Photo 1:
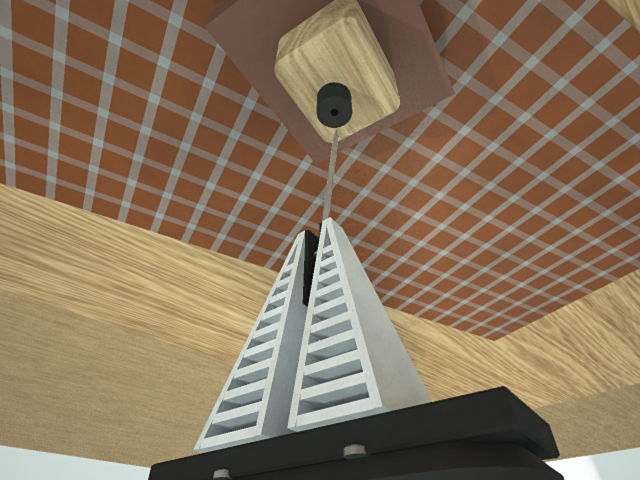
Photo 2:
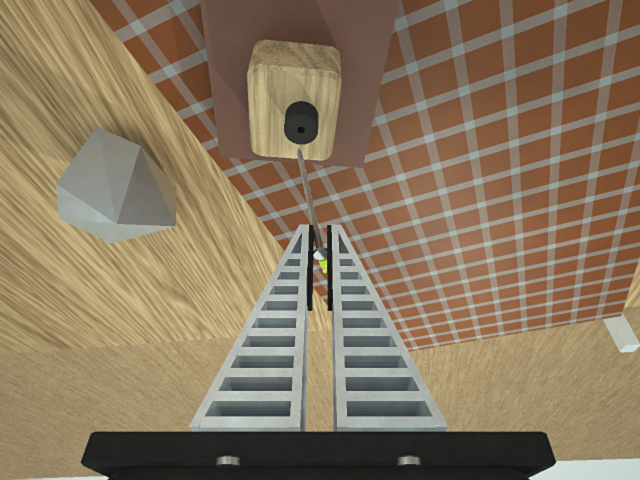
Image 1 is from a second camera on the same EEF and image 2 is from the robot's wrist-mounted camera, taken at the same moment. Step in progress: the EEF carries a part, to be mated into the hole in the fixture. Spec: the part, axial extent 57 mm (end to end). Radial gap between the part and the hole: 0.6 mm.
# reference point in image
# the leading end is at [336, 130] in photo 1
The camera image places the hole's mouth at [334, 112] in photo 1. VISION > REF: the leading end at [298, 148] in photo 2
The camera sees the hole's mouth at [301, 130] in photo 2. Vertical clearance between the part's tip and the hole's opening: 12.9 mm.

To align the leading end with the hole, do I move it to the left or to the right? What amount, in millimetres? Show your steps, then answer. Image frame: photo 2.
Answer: Leading end at [298, 148], hole at [301, 130]
Gap along the axis ≈ 12.9 mm
Pushed straight in, it lands at [299, 129]
Its miss has a component of 1.4 px to the left
Scale that way ≈ 2.37 px/mm
Offset = 1.4 / 2.37 = 0.6 mm
=> right, 0.6 mm

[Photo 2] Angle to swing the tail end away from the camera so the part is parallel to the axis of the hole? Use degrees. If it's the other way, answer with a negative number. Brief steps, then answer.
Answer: Leading end at [298, 148]
50 mm back along its center line: [317, 238]
If it were straight, that would be at [292, 244]
The difference has a component of 5.6 px nearer to the camera
At about 2.03 px/mm, that's 5.6 / 2.03 = 2.8 mm
Its tail end leans asin(2.8 / 50) = 3° that way, so its leading end points further from the camera
=> 3

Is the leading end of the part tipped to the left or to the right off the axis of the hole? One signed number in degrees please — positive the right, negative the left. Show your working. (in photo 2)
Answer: Leading end at [298, 148]
50 mm back along its center line: [317, 238]
If it were straight, that would be at [292, 244]
The difference has a component of 25.0 px to the right
At about 3.14 px/mm, that's 25.0 / 3.14 = 8.0 mm
Its tail end leans asin(8.0 / 50) = 9° that way, so its leading end points to the left
=> -9
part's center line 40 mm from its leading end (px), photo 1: [326, 213]
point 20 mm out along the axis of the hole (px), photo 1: [335, 141]
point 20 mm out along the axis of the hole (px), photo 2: [299, 160]
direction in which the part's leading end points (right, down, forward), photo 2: [-0.16, -0.72, 0.67]
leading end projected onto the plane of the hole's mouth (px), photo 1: [336, 112]
